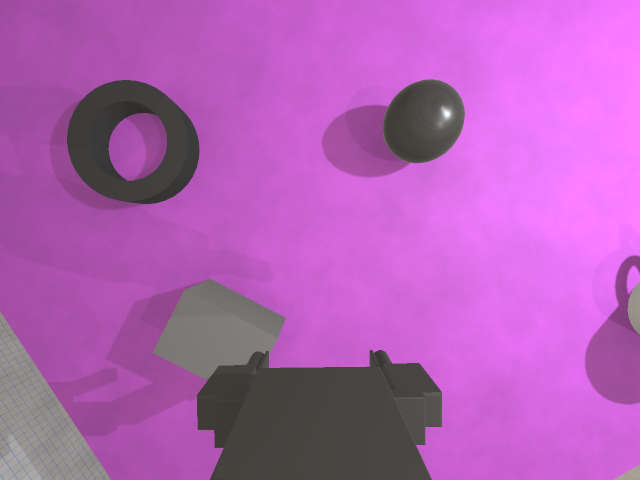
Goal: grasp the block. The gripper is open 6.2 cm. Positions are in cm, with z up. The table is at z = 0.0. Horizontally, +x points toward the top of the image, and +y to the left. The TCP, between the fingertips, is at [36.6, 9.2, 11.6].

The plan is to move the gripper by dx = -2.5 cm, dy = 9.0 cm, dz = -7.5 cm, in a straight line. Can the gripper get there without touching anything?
No

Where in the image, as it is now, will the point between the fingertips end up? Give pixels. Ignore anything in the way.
[220, 345]

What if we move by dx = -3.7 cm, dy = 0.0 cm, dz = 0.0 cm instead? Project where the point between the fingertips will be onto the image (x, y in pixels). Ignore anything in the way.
[319, 416]

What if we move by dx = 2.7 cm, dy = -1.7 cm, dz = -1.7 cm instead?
[344, 306]

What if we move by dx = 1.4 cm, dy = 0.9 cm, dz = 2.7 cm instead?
[302, 357]

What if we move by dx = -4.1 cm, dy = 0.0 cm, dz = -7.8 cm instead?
[319, 360]

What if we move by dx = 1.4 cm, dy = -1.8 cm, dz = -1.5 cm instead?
[346, 327]

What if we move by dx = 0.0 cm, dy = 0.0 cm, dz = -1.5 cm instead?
[319, 347]
